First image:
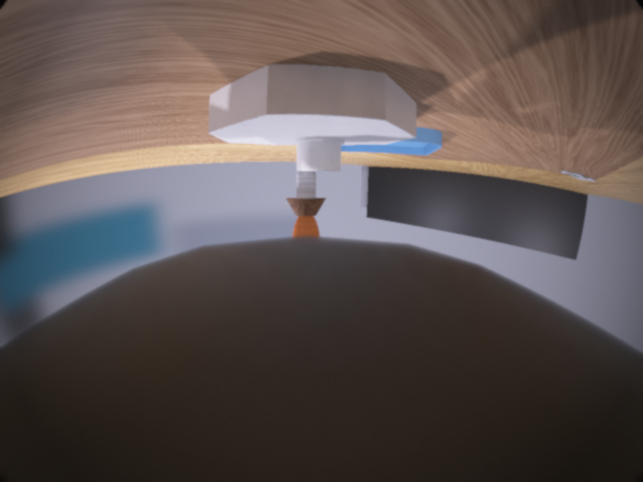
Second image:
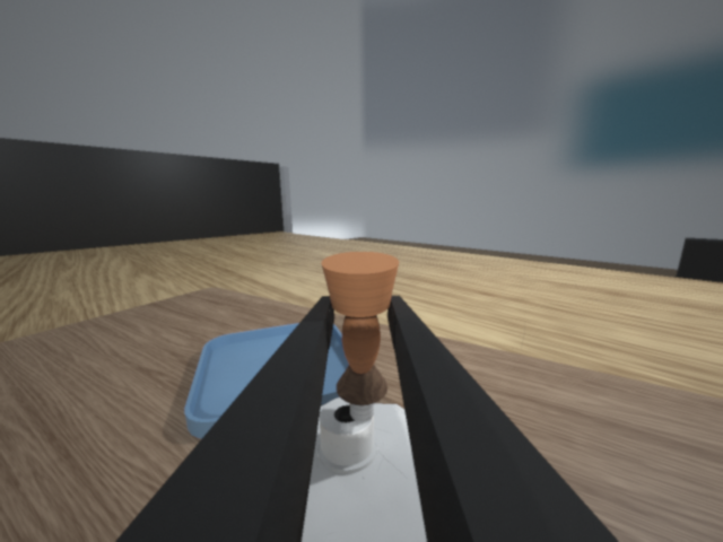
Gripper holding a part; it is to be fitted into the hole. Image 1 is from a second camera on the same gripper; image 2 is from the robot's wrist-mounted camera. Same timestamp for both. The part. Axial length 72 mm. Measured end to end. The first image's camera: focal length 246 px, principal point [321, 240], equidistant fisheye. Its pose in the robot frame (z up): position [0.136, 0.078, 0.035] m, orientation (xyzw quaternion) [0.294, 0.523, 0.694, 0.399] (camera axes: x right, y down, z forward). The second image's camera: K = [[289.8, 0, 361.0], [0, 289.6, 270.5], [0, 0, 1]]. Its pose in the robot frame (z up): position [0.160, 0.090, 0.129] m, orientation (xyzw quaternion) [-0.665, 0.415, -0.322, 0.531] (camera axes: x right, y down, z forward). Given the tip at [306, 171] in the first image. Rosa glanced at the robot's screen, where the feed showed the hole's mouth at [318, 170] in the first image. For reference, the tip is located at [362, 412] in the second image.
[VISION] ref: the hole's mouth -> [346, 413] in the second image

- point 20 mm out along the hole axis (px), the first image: [318, 205]
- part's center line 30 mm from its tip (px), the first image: [306, 225]
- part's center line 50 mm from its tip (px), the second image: [360, 313]
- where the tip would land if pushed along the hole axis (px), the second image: [362, 413]
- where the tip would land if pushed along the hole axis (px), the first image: [306, 170]

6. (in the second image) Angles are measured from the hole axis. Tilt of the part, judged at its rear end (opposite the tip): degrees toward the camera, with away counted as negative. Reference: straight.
5.2°

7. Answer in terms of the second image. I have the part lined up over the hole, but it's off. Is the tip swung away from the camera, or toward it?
Away from the camera.

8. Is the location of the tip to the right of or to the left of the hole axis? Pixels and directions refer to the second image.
right

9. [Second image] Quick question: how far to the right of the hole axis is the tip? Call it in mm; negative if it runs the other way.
7.0

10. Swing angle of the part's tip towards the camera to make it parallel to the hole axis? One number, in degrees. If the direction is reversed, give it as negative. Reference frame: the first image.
5.2

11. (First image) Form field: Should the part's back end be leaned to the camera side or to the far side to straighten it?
The back end should be leaned 5.2° to the far side.
